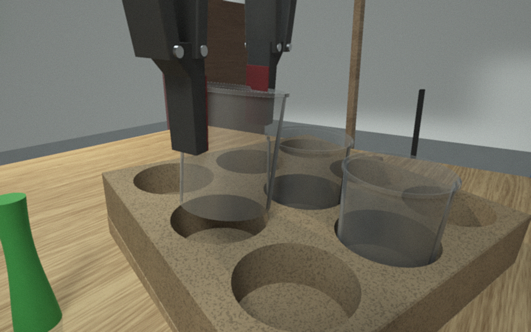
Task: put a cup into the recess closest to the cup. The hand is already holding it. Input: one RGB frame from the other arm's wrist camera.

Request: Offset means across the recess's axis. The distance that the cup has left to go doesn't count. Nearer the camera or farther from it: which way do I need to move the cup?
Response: Farther from it.
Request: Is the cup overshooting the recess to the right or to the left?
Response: right
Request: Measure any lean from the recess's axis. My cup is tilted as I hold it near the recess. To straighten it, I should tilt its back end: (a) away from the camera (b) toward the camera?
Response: b
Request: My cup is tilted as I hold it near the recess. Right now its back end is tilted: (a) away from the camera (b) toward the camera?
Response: a
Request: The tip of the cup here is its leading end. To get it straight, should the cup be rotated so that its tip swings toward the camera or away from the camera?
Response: Away from the camera
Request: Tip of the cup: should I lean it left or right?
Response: Right.
